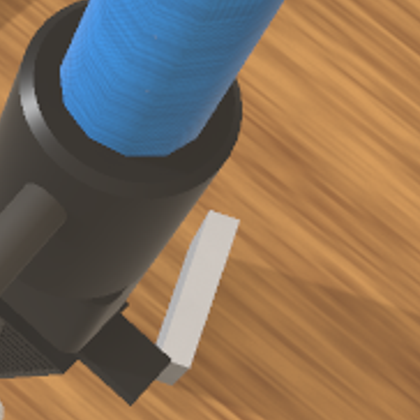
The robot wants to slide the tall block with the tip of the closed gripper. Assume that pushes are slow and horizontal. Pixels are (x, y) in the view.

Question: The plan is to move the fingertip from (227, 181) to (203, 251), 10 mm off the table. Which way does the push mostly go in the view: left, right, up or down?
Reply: down

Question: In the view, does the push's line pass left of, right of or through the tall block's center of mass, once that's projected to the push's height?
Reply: Through it

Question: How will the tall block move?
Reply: It slides along with almost no turn.
